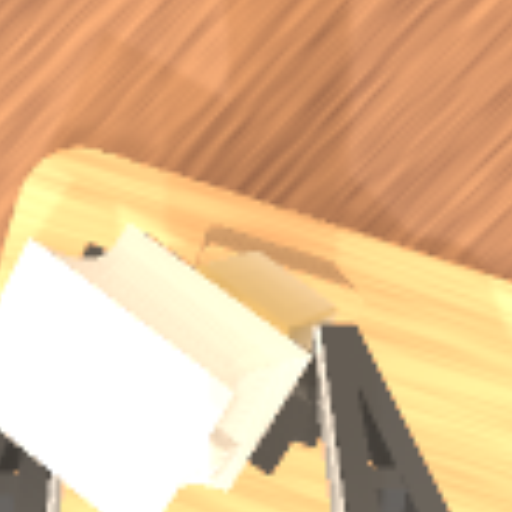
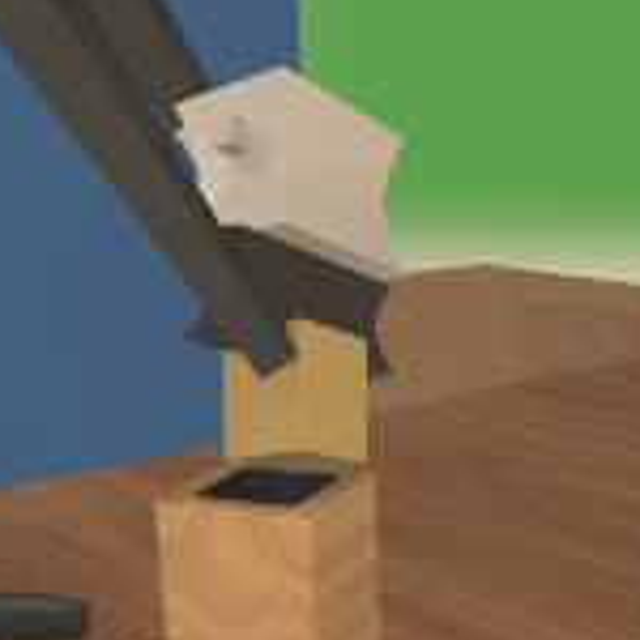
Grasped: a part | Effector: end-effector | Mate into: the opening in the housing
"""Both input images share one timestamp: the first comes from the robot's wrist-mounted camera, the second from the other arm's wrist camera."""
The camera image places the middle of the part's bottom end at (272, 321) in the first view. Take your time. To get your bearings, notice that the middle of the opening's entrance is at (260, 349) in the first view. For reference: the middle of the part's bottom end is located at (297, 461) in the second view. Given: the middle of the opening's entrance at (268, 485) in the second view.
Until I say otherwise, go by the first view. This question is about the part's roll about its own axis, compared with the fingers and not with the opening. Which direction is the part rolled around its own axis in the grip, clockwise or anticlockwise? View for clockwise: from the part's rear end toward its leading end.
Clockwise
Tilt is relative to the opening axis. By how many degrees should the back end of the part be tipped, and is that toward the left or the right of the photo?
25°, toward the right.
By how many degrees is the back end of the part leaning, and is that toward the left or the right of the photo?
25°, toward the left.
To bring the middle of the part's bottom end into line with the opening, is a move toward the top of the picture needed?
No
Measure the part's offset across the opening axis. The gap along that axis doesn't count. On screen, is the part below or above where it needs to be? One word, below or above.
above
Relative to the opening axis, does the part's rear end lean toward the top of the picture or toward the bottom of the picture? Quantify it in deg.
Down, 2 degrees
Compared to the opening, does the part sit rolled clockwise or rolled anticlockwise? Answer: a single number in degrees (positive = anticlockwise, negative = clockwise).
-14
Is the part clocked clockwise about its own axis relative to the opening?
Yes
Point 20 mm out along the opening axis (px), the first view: (264, 373)
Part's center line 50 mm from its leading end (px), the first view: (92, 390)
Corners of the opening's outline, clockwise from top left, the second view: (195, 495), (247, 467), (338, 476), (292, 505)
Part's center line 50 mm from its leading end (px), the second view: (293, 130)
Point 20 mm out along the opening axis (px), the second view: (260, 351)
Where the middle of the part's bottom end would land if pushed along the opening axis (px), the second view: (298, 488)
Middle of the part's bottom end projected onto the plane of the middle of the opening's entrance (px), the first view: (271, 317)
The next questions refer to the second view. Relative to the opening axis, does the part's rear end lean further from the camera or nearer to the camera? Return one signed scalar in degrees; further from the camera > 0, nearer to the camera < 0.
25
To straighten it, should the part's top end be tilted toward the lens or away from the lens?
Toward the lens, 25 degrees.
